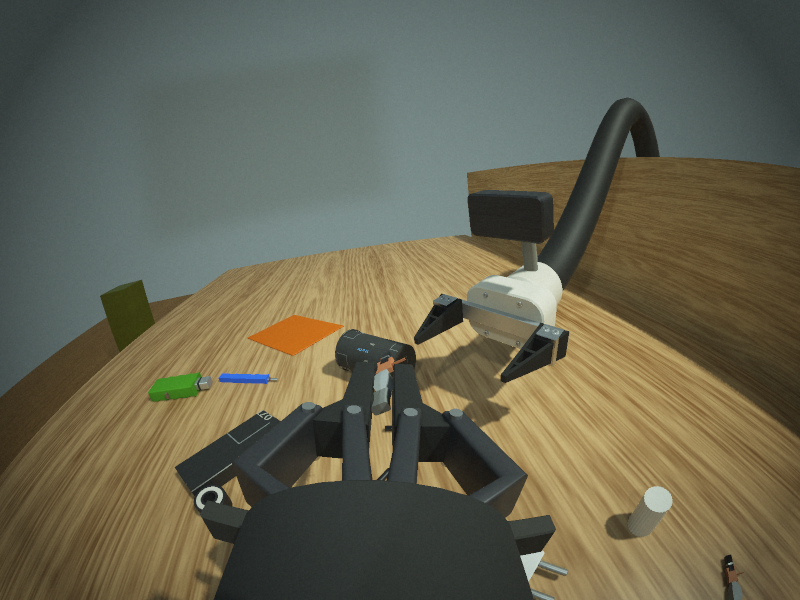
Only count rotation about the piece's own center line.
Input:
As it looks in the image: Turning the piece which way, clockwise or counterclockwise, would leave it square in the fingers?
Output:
clockwise
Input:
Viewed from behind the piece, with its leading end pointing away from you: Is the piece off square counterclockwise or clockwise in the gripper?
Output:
counterclockwise
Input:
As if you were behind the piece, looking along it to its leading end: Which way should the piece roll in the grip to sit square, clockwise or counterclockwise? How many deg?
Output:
clockwise, 30 degrees
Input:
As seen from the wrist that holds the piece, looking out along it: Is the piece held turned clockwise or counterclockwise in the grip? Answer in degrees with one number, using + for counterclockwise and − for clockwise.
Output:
30
